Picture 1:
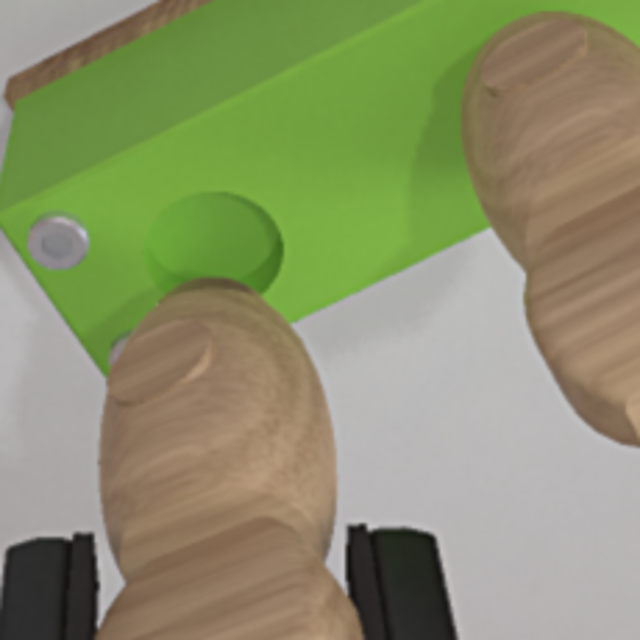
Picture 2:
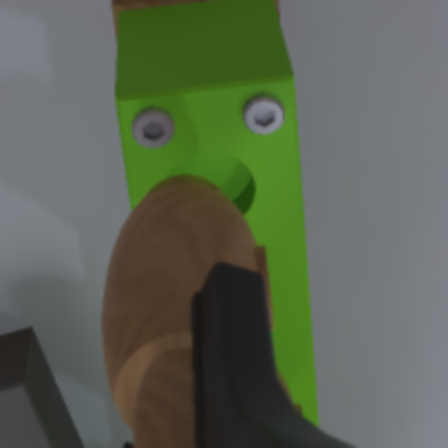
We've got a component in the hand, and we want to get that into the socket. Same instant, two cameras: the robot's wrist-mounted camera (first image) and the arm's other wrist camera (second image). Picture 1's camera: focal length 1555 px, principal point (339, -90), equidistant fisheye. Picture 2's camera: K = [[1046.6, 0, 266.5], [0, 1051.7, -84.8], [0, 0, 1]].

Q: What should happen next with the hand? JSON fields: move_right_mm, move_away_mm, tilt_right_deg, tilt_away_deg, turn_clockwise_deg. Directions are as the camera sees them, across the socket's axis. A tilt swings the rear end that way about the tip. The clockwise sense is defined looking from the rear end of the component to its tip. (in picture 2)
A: {"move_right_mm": 4.1, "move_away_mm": 2.6, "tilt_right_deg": 1, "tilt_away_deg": 1, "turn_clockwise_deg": 0}
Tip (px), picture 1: (212, 326)
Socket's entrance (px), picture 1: (213, 252)
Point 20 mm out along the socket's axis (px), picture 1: (220, 352)
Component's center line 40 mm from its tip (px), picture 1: (222, 579)
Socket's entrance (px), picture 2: (208, 192)
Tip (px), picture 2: (184, 210)
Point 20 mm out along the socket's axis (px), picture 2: (216, 273)
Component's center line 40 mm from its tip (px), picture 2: (189, 406)
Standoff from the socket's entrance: 0.008 m
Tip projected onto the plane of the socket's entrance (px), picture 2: (182, 181)
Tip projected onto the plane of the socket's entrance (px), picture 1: (210, 289)
